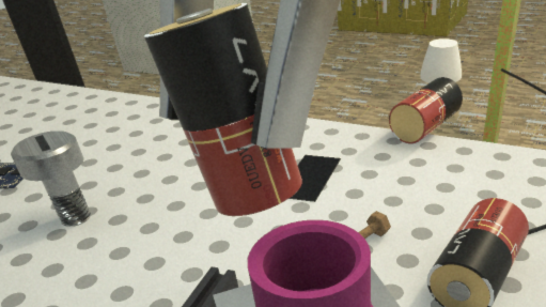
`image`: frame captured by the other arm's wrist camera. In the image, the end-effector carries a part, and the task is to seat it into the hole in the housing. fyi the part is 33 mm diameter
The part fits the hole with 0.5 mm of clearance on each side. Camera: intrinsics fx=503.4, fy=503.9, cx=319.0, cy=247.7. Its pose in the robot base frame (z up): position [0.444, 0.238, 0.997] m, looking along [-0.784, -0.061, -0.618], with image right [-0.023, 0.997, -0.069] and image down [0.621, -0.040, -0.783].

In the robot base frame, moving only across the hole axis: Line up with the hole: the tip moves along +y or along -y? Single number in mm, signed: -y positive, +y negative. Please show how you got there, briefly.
Move right ≈ 14.8 mm, along [-0.16, 0.99, 0.00]
Move to the far side ≈ -17.9 mm, along [-0.99, -0.16, 0.00]
y: 14.8 × 0.99 + -17.9 × -0.16 = 17.5 mm
So: -17.5
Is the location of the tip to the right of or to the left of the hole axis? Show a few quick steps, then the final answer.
Tip at (259, 193), hole at (308, 255)
Gap along the axis ≈ 17.5 mm
Pushed straight in, it lands at (265, 232)
Its miss has a component of 39.4 px left
Scale that way ≈ 2.67 px/mm
Offset = 39.4 / 2.67 = 14.8 mm
So: left
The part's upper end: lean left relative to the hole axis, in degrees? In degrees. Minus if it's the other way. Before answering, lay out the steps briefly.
Tip at (259, 193)
50 mm back along its center line: (208, 55)
If it were straight, that would be at (235, 54)
The difference has a component of 28.4 px left
At about 3.23 px/mm, that's 28.4 / 3.23 = 8.8 mm
Its upper end leans asin(8.8 / 50) = 10° that way, so its tip points right
So: 10
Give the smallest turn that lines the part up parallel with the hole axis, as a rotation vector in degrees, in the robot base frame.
[-11, 7, 0]
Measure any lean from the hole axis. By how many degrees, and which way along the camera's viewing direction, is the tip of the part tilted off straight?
9° toward the camera
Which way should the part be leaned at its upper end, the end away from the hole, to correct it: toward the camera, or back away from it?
Toward the camera
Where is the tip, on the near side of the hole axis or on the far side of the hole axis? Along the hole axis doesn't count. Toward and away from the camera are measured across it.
far side
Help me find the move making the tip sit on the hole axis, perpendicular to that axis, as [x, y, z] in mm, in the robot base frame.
[15.3, 17.4, 0.0]
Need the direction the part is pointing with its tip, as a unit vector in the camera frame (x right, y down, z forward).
[0.26, 0.83, 0.50]
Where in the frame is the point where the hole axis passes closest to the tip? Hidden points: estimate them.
(304, 215)
